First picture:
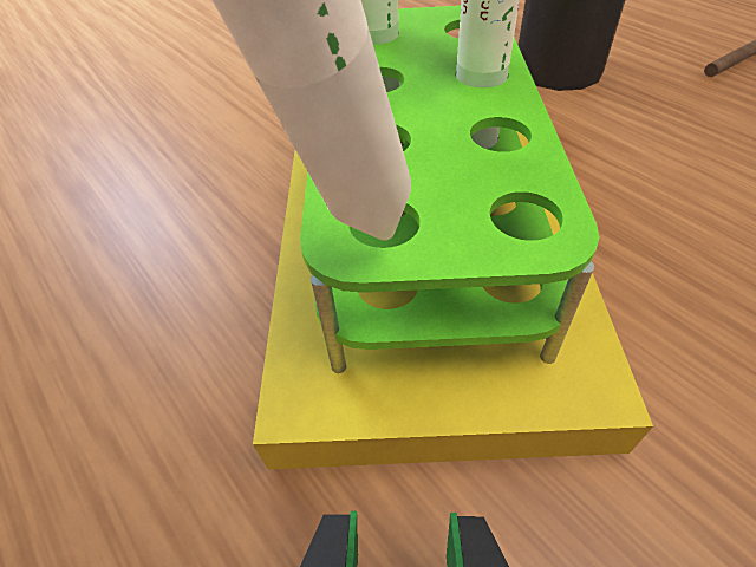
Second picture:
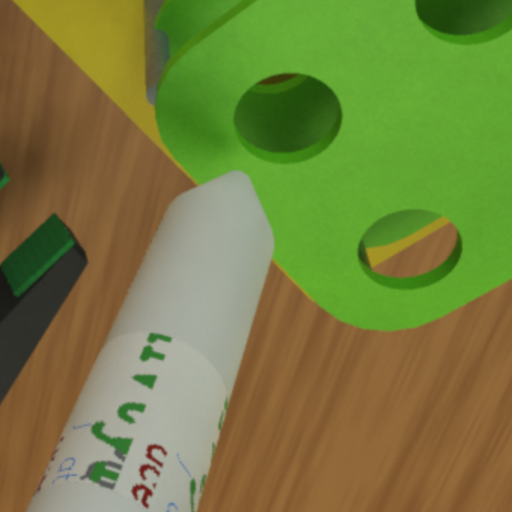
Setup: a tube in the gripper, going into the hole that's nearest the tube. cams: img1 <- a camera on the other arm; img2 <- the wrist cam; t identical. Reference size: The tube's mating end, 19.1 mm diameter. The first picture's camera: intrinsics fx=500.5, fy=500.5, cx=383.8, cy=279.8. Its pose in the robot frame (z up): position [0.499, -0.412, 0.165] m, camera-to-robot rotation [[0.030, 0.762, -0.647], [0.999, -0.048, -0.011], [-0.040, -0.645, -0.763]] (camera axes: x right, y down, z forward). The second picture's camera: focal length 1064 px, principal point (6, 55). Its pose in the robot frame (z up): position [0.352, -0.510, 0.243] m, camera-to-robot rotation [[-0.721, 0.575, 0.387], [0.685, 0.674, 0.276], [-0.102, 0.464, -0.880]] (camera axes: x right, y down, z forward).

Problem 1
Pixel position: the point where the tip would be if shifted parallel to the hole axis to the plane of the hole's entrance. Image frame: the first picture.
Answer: (386, 255)

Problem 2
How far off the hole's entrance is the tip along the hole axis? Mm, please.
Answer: 8.3 mm

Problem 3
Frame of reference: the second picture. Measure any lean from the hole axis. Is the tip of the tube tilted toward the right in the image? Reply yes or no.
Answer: yes

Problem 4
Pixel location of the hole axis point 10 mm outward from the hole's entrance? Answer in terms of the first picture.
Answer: (382, 193)

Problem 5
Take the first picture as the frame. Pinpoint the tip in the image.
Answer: (385, 232)

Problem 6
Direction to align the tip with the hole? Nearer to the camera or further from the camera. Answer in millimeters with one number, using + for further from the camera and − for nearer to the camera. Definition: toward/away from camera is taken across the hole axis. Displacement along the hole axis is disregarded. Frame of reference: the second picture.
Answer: -6.0

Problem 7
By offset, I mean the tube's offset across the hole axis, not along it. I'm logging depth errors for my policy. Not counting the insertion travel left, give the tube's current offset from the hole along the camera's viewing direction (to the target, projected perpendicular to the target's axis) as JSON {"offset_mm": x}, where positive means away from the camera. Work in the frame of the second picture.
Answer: {"offset_mm": 6.0}

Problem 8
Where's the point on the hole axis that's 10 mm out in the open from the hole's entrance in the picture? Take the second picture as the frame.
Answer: (294, 148)

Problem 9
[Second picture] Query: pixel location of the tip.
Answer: (237, 181)

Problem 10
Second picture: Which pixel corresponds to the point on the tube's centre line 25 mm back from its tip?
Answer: (206, 263)

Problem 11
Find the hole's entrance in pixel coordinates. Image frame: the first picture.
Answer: (384, 222)

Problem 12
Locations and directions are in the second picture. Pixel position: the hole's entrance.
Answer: (287, 119)

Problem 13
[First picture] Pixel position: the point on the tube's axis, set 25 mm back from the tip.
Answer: (358, 166)

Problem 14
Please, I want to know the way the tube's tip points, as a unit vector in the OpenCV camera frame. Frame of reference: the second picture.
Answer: [0.38, -0.44, 0.82]

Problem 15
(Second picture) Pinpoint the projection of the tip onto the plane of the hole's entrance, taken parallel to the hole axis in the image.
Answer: (233, 156)

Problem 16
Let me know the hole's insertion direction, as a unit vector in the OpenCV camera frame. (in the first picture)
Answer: [0.04, 0.65, 0.76]
